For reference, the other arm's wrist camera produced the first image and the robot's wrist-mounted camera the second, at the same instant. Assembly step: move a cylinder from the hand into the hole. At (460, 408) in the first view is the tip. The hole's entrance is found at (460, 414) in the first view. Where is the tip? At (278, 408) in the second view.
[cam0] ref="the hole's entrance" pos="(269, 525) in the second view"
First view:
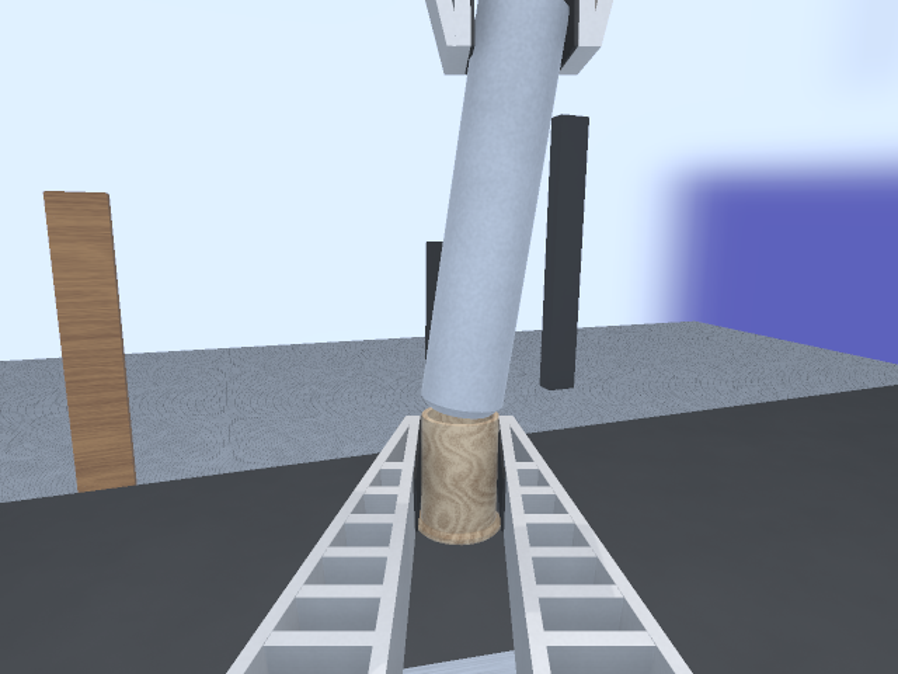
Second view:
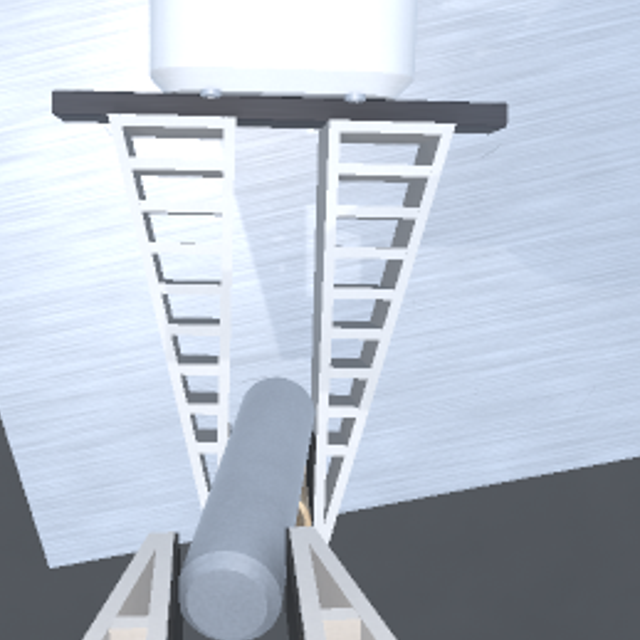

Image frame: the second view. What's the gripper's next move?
Swing the cylinder's rear end 7° right, pivoting on its tip. Shift the cylinder 3.4 mm left and 37.7 mm away from the camera. Then push it straight in.
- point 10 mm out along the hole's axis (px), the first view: (461, 378)
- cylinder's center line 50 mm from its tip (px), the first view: (500, 153)
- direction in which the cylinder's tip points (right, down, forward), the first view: [-0.15, 0.97, 0.17]
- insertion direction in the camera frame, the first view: [-0.02, 0.99, 0.15]
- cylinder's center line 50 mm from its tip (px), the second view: (249, 517)
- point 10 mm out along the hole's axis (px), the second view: (270, 547)
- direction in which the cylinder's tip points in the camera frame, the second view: [0.13, -0.36, 0.92]
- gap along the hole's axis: 12.5 mm
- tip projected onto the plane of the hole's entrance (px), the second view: (277, 386)
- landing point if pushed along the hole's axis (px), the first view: (459, 467)
